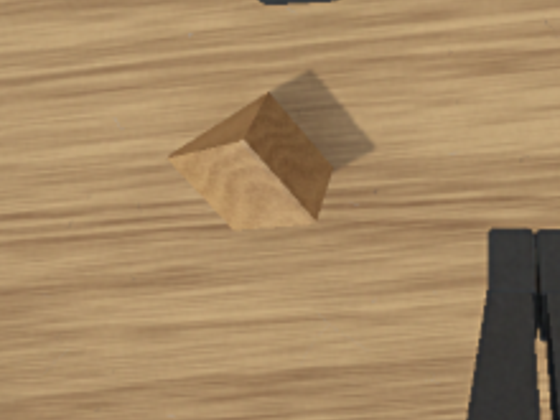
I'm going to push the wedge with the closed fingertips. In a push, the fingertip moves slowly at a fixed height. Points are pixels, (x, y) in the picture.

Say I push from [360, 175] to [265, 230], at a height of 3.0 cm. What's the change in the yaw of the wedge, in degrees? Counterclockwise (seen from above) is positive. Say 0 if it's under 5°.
-50
